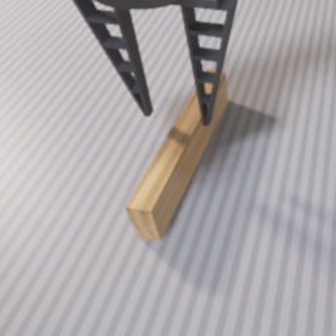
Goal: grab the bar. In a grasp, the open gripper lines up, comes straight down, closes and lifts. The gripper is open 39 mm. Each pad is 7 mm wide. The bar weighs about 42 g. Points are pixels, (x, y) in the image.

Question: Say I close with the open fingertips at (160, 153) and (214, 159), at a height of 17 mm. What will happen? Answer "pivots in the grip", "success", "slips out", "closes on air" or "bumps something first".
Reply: success
